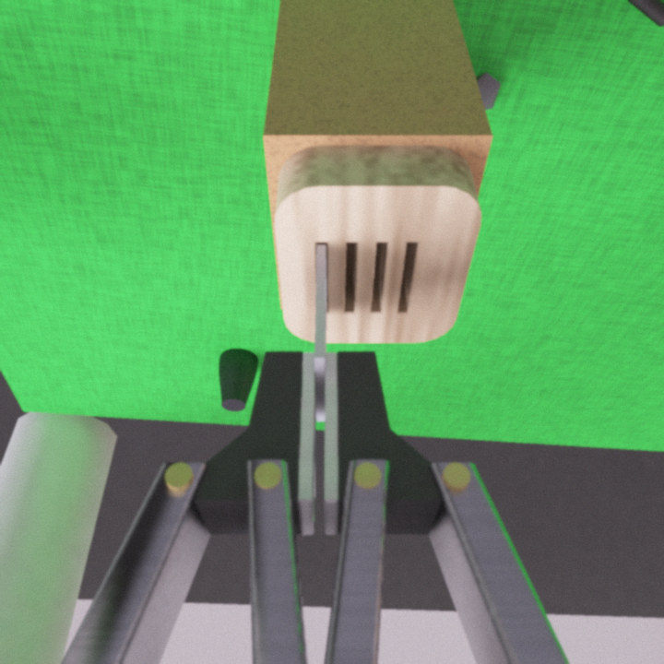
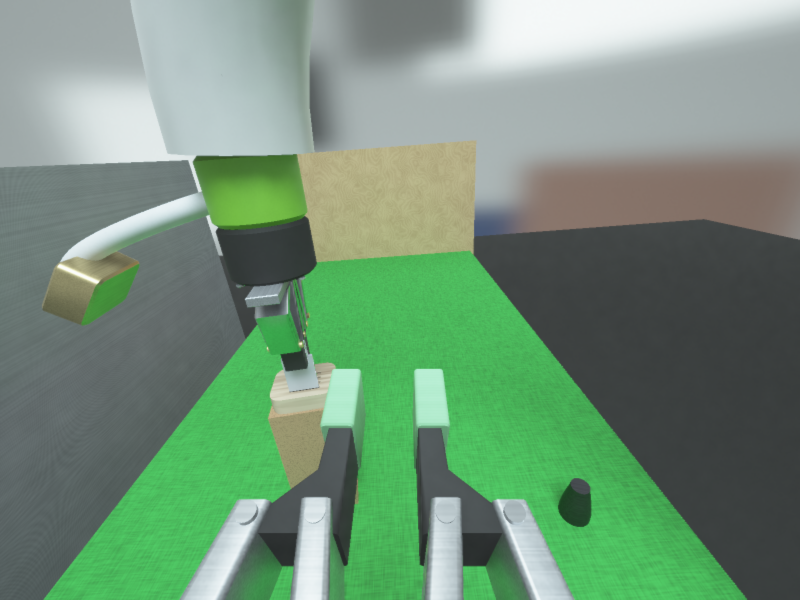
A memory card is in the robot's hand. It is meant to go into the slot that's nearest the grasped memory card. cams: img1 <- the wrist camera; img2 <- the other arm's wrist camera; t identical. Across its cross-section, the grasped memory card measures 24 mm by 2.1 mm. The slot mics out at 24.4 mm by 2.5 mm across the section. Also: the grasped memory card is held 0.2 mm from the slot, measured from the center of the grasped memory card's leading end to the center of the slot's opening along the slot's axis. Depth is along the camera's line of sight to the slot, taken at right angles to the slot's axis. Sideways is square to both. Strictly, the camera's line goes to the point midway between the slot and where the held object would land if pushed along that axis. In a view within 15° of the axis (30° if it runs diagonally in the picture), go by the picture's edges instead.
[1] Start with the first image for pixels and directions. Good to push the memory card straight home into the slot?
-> Yes. It's lined up and straight, so push it straight in.
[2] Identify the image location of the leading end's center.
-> [322, 280]
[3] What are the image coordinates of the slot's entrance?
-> [322, 280]
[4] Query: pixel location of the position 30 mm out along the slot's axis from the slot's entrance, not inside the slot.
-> [320, 384]
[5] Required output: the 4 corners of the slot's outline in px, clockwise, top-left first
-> [315, 242], [327, 242], [327, 313], [317, 313]
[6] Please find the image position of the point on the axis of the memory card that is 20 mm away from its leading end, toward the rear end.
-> [321, 346]
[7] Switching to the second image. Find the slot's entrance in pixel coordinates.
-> [304, 389]
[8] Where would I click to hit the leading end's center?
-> [304, 388]
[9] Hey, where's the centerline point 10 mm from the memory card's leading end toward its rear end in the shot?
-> [302, 379]
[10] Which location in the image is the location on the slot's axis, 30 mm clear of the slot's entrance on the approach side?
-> [297, 358]
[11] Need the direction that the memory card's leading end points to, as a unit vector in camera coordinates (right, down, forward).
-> [0.07, 0.90, 0.44]
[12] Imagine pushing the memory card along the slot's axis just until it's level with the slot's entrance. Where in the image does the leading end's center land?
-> [304, 389]
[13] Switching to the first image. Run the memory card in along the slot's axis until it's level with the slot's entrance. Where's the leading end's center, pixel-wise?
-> [322, 280]
